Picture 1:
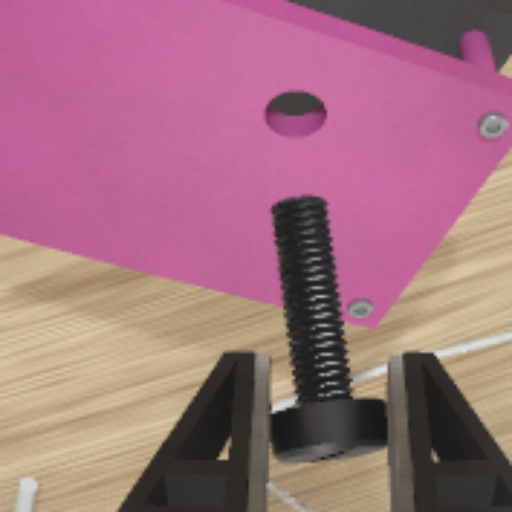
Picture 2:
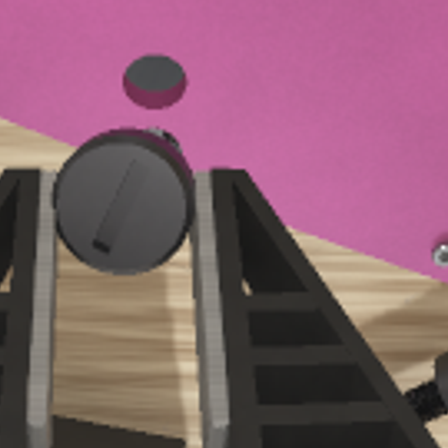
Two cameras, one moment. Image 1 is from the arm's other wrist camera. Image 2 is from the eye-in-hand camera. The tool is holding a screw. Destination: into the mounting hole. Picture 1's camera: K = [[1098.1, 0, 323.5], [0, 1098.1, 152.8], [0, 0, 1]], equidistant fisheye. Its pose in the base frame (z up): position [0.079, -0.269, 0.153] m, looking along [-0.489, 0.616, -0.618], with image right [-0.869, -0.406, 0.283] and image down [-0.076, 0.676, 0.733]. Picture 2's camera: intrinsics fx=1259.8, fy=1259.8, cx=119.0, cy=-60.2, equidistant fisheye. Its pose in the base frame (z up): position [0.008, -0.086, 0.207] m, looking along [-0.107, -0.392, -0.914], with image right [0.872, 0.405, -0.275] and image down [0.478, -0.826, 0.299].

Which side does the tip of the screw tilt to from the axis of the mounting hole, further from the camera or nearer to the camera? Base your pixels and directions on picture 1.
Nearer
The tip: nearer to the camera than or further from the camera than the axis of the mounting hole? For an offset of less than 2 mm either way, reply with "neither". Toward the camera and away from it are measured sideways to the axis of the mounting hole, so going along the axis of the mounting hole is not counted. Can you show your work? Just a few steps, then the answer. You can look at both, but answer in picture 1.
Picture 1: tip at (298, 204), mounting hole at (295, 114)
Picture 2: tip at (153, 156), mounting hole at (154, 82)
Let g be the gap along the axis, d the offset away from picture 1's camera, and s the offset to the right in picture 1
s ≈ 0.0 mm
In picture 1 it looks 12.2 mm out along the axis: 0.66 g + 0.75 d = 12.2
In picture 2 it looks 9.8 mm out along the axis: 0.51 g - 0.86 d + 0.01 s = 9.8
Solving: g = 18.8 mm, d = -0.3 mm
=> neither
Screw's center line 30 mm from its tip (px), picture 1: (328, 423)
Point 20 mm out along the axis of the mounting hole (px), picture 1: (299, 212)
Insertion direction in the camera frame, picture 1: [-0.04, -0.69, 0.73]
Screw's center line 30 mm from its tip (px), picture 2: (125, 199)
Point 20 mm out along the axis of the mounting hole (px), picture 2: (153, 161)
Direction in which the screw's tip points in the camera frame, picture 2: [0.13, 0.01, 0.99]
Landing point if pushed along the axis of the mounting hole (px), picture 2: (155, 83)
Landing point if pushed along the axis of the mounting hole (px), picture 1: (295, 113)
